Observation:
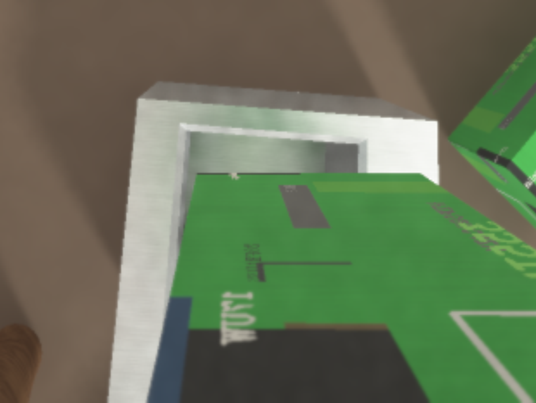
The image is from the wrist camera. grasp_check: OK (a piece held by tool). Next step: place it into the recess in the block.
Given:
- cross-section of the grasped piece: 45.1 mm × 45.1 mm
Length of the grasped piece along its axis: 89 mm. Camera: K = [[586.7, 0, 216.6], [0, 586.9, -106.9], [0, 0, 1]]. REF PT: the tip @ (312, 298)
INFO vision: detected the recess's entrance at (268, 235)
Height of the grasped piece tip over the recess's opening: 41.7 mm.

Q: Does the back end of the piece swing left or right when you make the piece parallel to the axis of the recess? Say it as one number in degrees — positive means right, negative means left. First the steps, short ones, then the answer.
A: Tip at (312, 298)
30 mm back along its center line: (342, 386)
If it were straight, that would be at (346, 390)
The difference has a component of 2.4 px left
At about 6.97 px/mm, that's 2.4 / 6.97 = 0.3 mm
Its back end leans asin(0.3 / 30) = 1° that way, so its tip points right
Answer: 1
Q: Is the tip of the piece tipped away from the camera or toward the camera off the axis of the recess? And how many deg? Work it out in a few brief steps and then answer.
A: If it were straight, the piece would be seen about 23° from end-on
It's seen about 21° from end-on
Its back end leans 23 - 21 = 2° toward the camera, so its tip points away from the camera
Answer: away, 2°
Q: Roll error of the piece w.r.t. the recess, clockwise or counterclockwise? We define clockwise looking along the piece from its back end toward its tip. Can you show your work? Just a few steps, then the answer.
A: Across its tip, its midline runs from (199, 298) to (426, 299)
Matched to the recess, that would run from (199, 288) to (426, 308)
So it's rolled about 4° counterclockwise
Answer: counterclockwise
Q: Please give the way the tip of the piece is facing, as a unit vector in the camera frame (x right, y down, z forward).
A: [0.01, 0.25, 0.97]
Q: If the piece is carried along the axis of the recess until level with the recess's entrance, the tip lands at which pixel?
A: (286, 228)
